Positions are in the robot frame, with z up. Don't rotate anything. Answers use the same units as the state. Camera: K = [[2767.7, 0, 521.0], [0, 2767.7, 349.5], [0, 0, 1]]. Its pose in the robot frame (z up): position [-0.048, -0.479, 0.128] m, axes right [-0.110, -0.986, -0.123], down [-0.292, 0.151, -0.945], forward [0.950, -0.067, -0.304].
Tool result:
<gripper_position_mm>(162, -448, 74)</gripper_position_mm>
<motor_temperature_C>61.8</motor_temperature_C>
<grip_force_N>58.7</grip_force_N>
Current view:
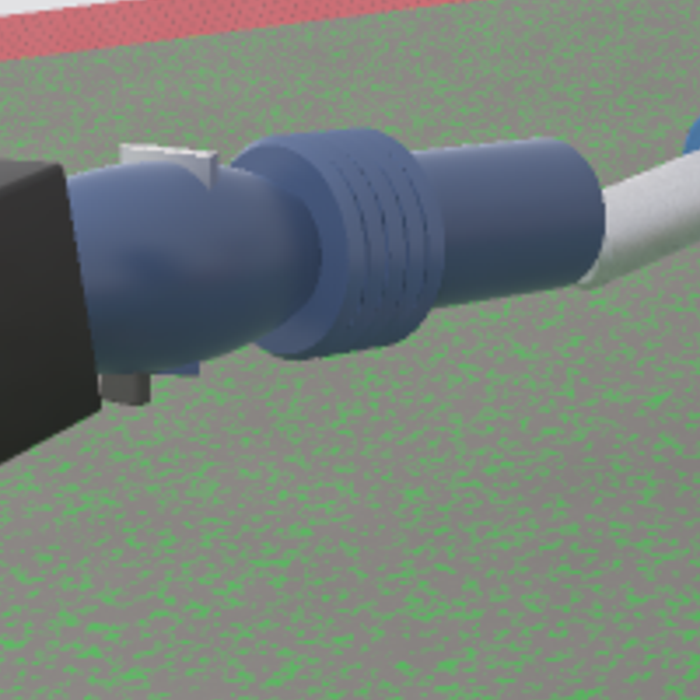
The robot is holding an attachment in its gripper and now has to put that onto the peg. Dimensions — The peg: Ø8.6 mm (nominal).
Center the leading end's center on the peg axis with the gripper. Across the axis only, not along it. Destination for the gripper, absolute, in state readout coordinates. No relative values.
(163, -447, 69)
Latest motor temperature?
61.8 C
